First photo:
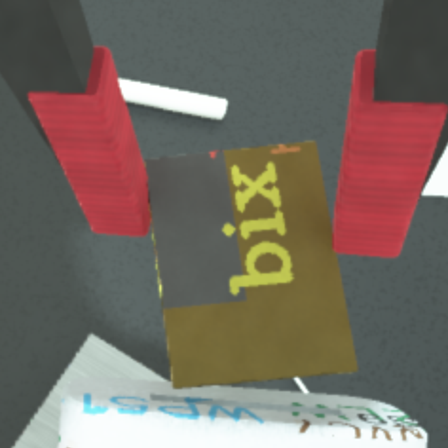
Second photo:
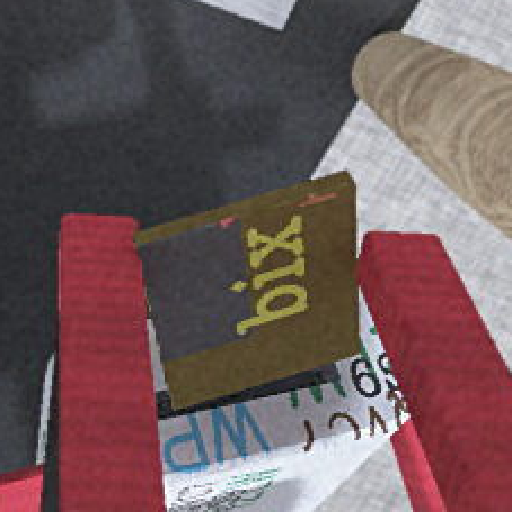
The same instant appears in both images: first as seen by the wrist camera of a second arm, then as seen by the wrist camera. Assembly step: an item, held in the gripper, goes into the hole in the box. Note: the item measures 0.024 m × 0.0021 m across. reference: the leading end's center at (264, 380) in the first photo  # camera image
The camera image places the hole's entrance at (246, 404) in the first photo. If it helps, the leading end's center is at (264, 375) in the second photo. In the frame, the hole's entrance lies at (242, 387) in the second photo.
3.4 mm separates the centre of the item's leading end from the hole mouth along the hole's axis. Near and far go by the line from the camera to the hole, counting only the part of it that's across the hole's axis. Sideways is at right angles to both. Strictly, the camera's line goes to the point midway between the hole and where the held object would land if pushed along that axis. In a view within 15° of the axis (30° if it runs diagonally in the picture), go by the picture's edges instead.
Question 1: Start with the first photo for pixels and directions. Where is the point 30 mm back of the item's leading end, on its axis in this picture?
(230, 165)
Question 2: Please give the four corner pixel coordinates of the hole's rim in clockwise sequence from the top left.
(149, 393), (339, 409), (347, 416), (151, 400)
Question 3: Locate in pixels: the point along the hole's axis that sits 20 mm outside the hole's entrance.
(257, 254)
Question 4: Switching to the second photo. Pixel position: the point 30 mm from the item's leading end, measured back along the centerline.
(244, 219)
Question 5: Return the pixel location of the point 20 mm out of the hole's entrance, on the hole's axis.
(276, 329)
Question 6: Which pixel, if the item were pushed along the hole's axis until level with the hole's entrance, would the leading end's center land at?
(258, 384)
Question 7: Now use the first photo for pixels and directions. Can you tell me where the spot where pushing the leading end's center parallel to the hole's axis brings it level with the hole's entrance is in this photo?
(262, 406)
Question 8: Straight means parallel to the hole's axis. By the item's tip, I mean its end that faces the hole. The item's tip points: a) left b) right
b
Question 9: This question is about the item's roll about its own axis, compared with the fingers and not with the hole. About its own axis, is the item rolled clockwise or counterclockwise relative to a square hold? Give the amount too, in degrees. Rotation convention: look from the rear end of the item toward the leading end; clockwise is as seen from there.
counterclockwise, 14°
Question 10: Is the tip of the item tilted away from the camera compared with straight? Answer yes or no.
no
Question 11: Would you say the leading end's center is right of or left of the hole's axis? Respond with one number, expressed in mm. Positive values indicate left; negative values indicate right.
-2.1
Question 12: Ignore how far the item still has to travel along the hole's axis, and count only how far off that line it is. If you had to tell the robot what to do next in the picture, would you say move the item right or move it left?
I'd say move it left.
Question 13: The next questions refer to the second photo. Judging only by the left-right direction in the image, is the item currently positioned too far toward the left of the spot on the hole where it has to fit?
No
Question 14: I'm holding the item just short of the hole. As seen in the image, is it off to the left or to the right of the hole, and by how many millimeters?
To the right, 1.4 mm
